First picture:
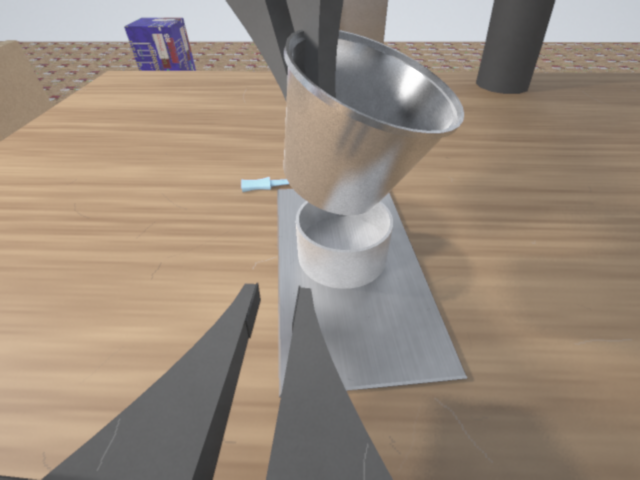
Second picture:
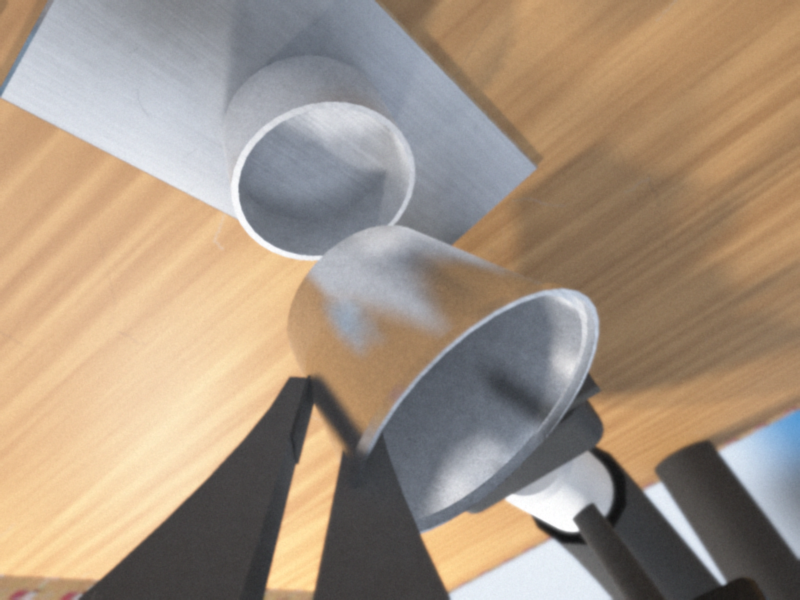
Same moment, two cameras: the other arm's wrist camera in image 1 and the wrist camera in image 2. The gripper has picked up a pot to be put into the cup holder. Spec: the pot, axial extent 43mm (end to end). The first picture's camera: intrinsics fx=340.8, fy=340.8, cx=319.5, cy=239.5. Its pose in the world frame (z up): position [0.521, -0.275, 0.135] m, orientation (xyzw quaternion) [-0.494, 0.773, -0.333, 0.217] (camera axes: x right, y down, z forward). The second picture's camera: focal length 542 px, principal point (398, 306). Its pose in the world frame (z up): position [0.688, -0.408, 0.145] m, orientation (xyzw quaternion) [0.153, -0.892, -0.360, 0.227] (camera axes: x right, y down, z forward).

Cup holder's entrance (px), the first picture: (344, 218)
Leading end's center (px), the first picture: (333, 177)
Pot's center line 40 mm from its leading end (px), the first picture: (374, 84)
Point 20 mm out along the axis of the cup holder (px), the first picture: (345, 183)
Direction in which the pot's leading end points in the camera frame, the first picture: [-0.30, 0.62, 0.72]
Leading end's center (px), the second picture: (366, 304)
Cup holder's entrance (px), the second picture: (327, 190)
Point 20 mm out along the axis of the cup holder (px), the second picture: (345, 239)
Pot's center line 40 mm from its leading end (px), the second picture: (476, 412)
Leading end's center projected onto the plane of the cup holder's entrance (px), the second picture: (338, 225)
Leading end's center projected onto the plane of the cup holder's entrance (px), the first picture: (332, 232)
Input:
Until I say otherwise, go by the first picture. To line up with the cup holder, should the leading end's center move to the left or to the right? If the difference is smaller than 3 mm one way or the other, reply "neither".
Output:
Right
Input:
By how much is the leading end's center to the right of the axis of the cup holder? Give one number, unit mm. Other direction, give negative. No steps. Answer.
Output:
-5.4
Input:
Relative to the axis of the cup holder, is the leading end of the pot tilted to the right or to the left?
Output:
Left
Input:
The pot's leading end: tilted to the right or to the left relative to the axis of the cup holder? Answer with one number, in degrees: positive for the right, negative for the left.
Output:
-18
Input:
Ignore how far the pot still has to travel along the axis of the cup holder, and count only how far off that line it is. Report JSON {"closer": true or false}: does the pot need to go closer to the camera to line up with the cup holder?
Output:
{"closer": false}
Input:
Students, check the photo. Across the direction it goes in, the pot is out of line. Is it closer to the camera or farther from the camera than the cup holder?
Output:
Closer
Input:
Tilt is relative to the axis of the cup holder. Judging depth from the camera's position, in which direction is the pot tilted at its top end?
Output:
Toward the camera's position
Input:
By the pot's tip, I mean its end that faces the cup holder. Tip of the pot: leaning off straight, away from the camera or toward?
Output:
Away
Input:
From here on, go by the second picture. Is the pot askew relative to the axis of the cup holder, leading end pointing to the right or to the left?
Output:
Left
